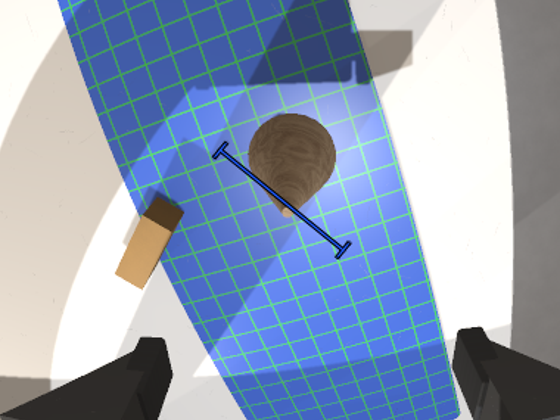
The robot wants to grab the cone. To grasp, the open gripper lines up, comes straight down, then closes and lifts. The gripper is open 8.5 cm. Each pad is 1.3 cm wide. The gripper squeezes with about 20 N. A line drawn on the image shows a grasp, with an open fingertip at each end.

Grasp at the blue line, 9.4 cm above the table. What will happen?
It's held firmly, and lifts cleanly.
